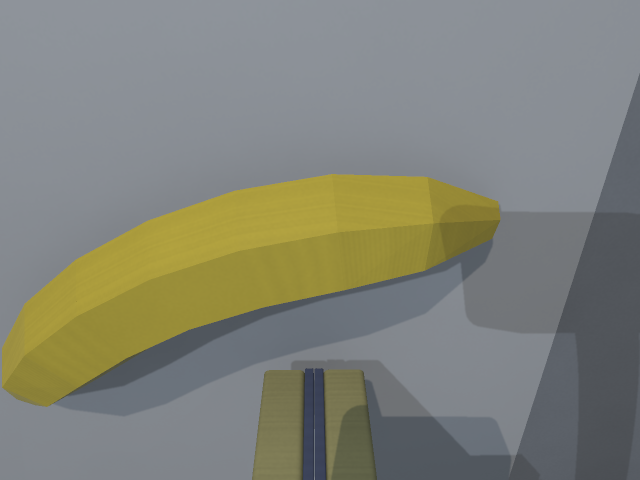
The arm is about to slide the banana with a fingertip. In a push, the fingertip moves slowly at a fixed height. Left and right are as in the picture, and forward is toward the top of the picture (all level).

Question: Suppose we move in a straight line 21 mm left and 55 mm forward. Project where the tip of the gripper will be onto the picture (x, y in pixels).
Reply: (212, 201)

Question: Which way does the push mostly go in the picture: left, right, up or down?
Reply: up

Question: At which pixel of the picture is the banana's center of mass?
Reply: (197, 284)

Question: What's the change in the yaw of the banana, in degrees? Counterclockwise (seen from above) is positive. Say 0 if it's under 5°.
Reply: 31
